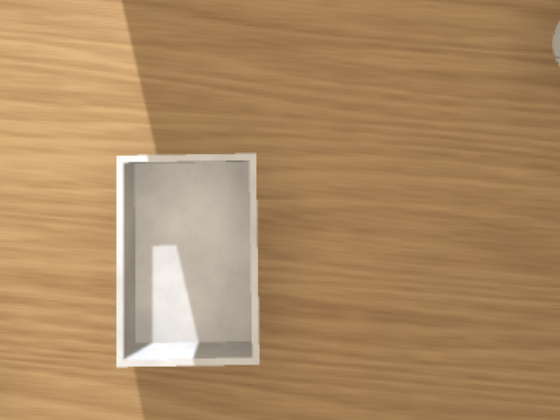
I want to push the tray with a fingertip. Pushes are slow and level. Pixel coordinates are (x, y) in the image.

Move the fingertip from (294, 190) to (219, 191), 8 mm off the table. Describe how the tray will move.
It slides, and turns counterclockwise by about 20° (seen from above).
